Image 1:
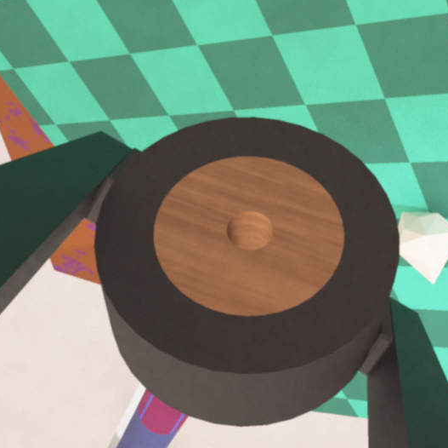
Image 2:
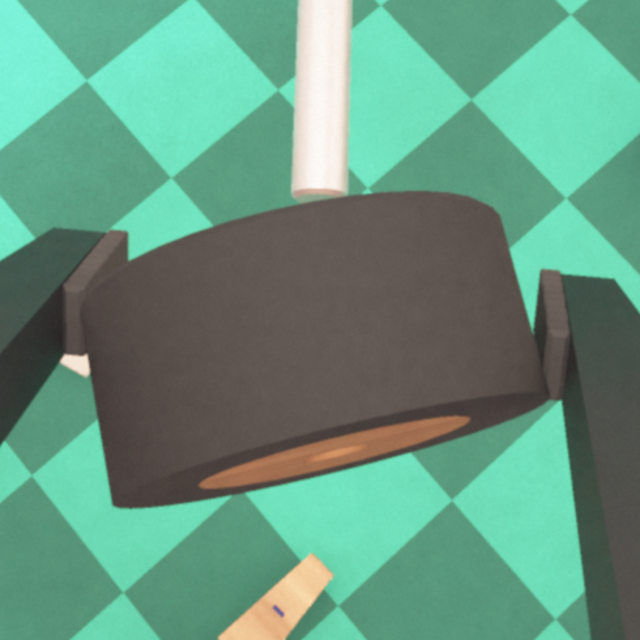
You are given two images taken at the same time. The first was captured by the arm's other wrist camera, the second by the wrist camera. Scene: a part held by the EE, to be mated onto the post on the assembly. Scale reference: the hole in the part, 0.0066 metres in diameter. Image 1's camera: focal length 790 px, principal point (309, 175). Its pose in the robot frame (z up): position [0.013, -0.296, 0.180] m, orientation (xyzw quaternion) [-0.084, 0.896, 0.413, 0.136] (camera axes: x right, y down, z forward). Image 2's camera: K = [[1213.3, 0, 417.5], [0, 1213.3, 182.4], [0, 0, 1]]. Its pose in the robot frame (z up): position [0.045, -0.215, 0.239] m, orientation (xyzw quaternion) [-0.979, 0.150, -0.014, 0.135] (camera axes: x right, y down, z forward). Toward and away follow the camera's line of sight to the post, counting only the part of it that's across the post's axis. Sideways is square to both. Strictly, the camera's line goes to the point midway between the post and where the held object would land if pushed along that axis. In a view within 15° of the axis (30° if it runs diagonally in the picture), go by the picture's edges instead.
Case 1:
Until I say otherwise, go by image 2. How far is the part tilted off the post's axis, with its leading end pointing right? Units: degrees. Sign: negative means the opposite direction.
-14.1

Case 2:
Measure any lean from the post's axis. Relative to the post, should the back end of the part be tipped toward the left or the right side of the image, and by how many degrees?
Toward the left side, 14.1 degrees

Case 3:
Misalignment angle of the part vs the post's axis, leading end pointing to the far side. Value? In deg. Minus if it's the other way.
+3.1

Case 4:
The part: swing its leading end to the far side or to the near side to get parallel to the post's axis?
near side

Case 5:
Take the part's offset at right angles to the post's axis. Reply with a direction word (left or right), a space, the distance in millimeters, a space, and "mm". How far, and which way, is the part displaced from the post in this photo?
left 2.3 mm

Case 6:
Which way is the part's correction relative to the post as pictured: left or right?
Right

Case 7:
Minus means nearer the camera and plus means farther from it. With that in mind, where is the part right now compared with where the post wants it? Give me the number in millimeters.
-8.0 mm

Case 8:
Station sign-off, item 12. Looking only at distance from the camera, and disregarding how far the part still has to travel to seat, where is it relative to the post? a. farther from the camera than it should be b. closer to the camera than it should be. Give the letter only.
b
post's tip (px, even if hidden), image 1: (242, 276)
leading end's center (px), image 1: (246, 296)
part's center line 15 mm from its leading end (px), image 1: (249, 246)
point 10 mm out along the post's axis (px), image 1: (258, 250)
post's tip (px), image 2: (319, 199)
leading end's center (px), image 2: (294, 266)
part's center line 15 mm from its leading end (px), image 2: (327, 411)
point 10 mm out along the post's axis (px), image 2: (316, 289)
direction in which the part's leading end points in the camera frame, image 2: [-0.24, -0.93, 0.29]
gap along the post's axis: 9.1 mm
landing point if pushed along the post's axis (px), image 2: (298, 179)
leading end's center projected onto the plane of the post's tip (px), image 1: (232, 319)
